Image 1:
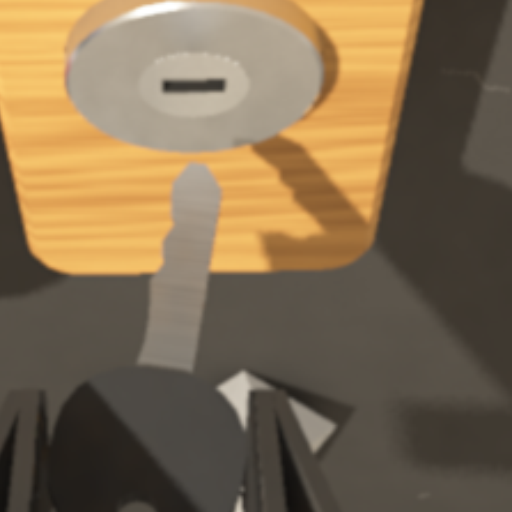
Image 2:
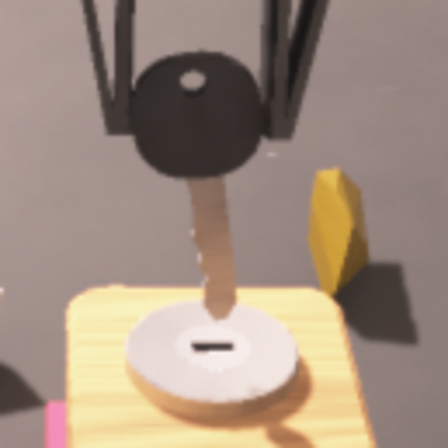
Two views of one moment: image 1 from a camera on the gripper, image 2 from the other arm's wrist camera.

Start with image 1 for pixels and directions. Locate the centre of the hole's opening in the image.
(193, 85)
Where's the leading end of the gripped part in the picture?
(197, 168)
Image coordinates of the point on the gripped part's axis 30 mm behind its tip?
(155, 414)
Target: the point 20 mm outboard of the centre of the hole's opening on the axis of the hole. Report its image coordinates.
(196, 249)
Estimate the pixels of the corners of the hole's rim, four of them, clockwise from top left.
(161, 79), (225, 78), (225, 92), (162, 93)
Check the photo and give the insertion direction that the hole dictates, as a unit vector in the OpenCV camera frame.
[0.00, -0.93, 0.37]
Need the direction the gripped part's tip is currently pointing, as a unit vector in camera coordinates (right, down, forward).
[0.16, -0.89, 0.42]
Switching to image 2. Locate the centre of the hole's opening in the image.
(212, 347)
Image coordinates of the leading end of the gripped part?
(219, 317)
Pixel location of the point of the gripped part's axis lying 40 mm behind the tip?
(193, 86)
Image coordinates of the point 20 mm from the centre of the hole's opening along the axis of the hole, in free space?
(220, 242)
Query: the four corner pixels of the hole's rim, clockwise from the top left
(191, 342), (233, 342), (234, 351), (192, 351)
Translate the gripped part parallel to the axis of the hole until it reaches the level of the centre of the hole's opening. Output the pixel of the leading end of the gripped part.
(216, 359)
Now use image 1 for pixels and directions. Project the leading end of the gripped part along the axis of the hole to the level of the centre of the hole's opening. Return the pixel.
(196, 103)
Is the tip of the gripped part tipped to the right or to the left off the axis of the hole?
right
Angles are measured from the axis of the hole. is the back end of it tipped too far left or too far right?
left
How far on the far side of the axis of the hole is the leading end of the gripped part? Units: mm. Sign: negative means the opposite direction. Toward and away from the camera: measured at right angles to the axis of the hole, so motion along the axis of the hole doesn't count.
+3.4
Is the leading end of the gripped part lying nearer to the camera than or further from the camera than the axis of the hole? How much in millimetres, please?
further, 3.4 mm
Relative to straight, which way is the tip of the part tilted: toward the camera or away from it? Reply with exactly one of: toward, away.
away
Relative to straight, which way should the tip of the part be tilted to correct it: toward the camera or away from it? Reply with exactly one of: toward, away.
toward
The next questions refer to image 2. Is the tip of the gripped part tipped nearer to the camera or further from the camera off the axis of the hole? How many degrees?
nearer, 2 deg
